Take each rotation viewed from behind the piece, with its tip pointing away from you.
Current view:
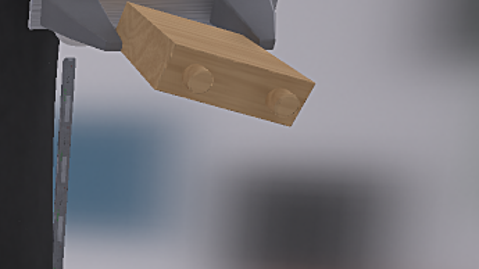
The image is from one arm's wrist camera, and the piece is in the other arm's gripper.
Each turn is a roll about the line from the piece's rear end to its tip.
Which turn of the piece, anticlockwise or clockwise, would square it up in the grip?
Clockwise
